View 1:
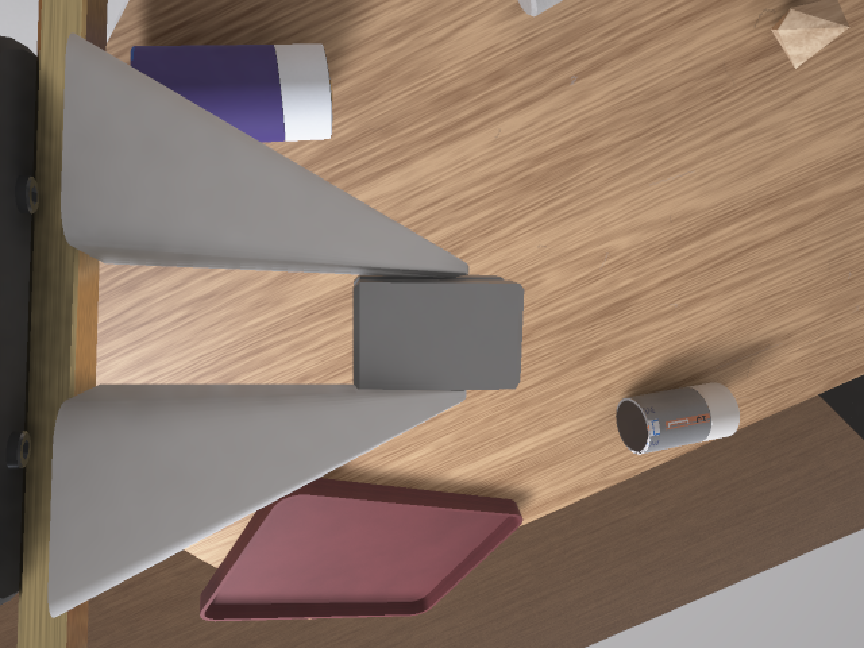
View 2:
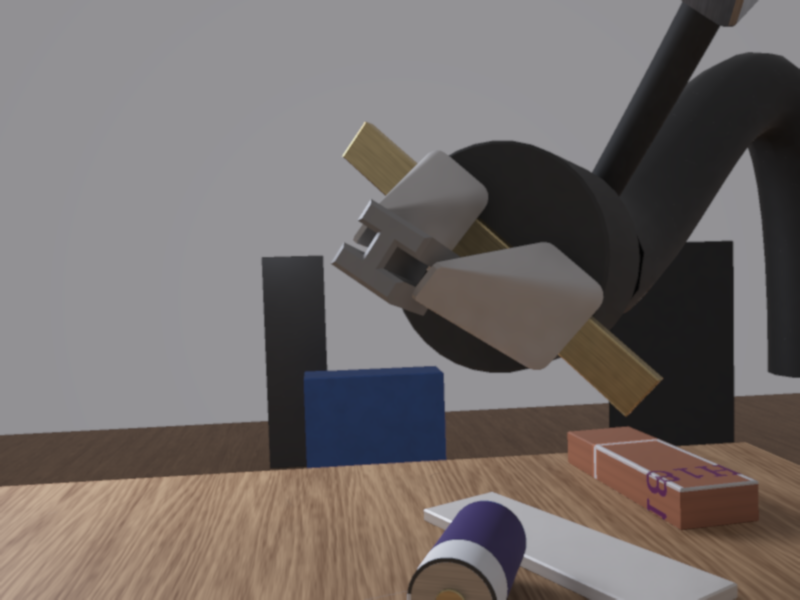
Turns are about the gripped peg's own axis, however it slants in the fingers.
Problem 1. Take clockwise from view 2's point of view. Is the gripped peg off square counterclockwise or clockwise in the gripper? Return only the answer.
counterclockwise
